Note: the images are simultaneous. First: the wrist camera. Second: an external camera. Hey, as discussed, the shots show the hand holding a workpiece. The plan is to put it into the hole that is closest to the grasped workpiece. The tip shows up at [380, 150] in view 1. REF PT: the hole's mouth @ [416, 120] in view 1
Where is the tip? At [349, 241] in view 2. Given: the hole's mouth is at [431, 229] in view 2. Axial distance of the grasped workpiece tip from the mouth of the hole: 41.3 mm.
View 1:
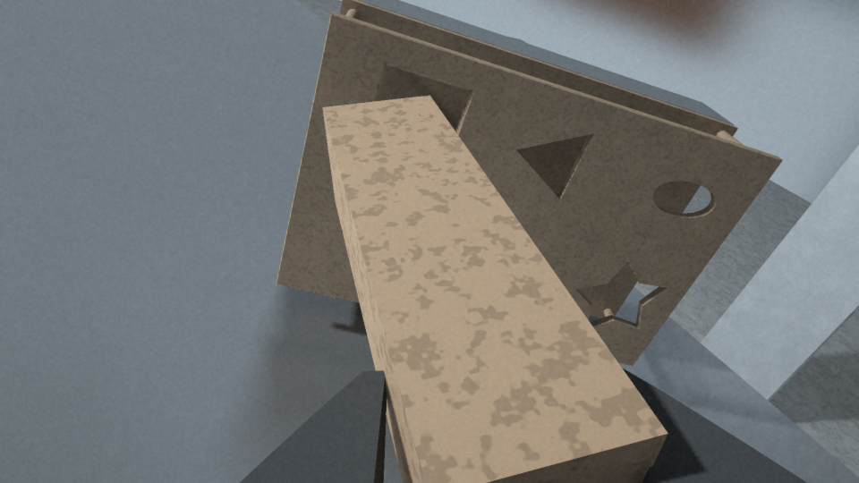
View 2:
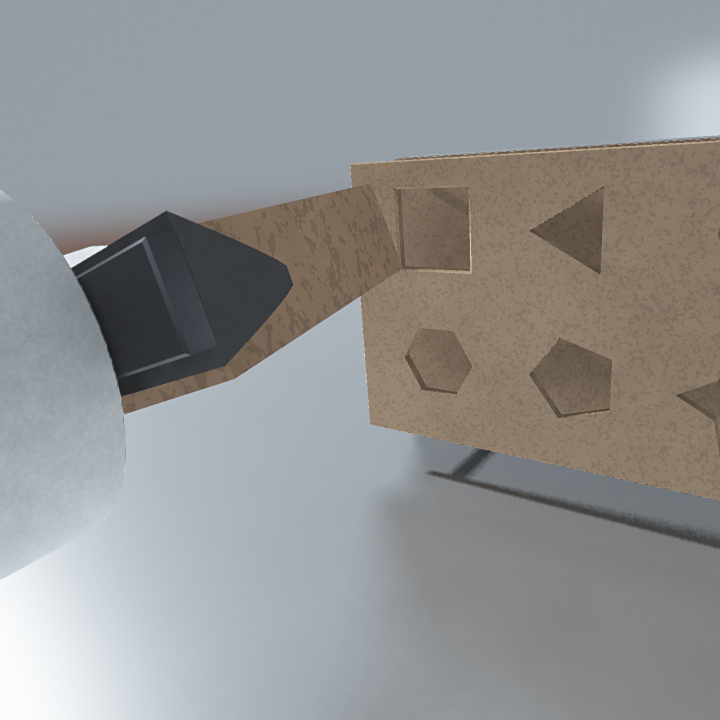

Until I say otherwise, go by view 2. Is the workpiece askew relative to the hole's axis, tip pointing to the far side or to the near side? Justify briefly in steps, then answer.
Tip at [349, 241]
50 mm back along its center line: [290, 266]
If it were straight, that would be at [256, 265]
The difference has a component of 28.3 px to the near side
At about 2.26 px/mm, that's 28.3 / 2.26 = 12.5 mm
Its back end leans asin(12.5 / 50) = 14° that way, so its tip points to the far side
Final answer: far side
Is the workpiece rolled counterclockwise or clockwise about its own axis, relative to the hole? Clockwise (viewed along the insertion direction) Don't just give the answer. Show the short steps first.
Across its tip, its midline runs from [332, 199] to [365, 282]
Matched to the hole, that would run from [345, 196] to [352, 284]
So it's rolled about 19° counterclockwise
Final answer: counterclockwise
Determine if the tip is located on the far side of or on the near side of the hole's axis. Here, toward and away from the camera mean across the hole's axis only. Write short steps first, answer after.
View 2: tip at [349, 241], hole at [431, 229]
View 1: tip at [380, 150], hole at [416, 120]
Let g be the gap along the axis, d the offset away from view 2's camera, and s the offset downward in view 2
s ≈ -4.2 mm
In view 2 it looks 31.1 mm out along the axis: 0.51 g + 0.86 d + 0.01 s = 31.1
In view 1 it looks -11.4 mm across the axis (right is positive): -1.0 d - 0.06 s = -11.4
Solving: g = 41.4 mm, d = 11.7 mm
Final answer: far side
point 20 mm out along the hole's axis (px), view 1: [416, 139]
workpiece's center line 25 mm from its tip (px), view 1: [397, 190]
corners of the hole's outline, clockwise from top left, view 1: [386, 65], [471, 92], [443, 169], [364, 146]
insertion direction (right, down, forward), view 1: [-0.01, -0.54, 0.84]
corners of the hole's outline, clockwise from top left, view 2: [395, 189], [467, 187], [469, 271], [400, 268]
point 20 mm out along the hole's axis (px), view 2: [406, 237]
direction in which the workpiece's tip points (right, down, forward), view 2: [0.35, -0.32, 0.88]
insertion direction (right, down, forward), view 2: [0.58, -0.29, 0.76]
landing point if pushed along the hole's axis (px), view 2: [406, 226]
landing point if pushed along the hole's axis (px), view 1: [386, 107]
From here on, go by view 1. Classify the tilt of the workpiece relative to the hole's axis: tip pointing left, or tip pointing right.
left
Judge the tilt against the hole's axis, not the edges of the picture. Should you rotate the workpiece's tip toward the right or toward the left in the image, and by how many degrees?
Toward the right, 15°
